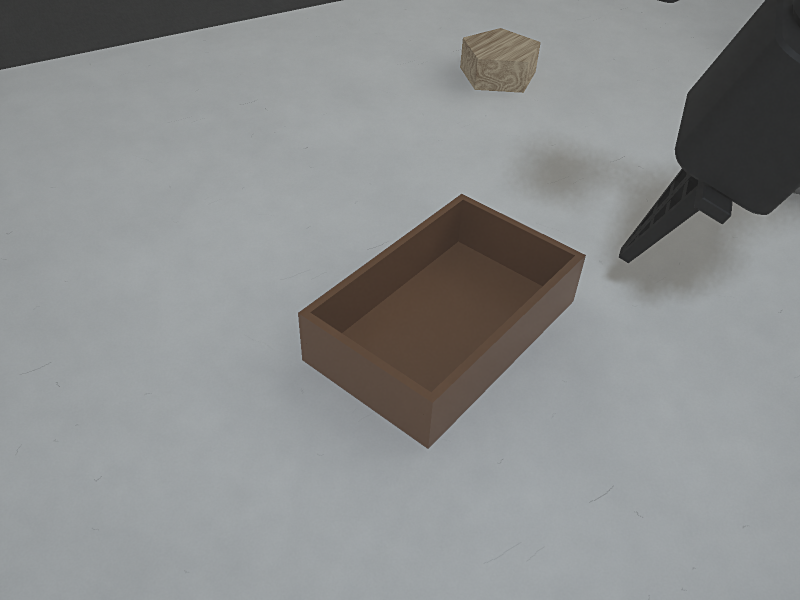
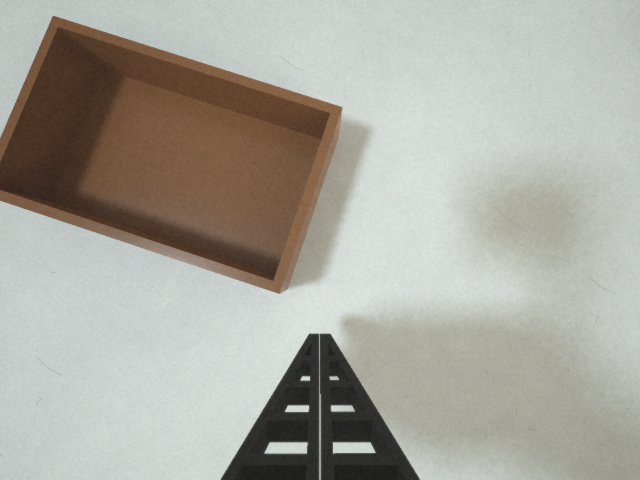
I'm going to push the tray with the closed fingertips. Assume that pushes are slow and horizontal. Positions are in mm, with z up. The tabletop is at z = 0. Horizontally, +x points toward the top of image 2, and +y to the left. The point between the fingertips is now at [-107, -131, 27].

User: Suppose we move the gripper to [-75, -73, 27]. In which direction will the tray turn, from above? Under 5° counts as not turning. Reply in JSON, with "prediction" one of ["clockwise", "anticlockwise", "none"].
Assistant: {"prediction": "none"}
